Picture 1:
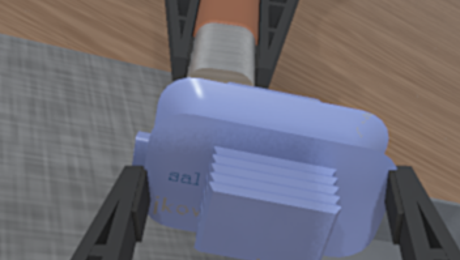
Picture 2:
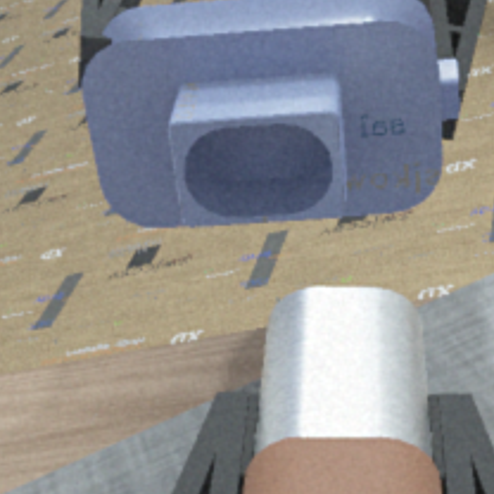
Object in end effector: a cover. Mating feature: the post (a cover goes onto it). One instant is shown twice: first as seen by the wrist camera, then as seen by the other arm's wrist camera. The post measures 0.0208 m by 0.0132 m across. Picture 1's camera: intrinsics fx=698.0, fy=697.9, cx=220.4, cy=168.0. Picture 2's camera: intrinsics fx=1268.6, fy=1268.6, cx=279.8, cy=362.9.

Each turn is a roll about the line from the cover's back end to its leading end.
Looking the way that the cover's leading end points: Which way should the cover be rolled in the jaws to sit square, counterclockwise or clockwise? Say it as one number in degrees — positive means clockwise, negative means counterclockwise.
-13
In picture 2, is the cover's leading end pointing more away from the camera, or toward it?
toward
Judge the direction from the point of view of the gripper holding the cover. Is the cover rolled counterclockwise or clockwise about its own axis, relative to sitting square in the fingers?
clockwise
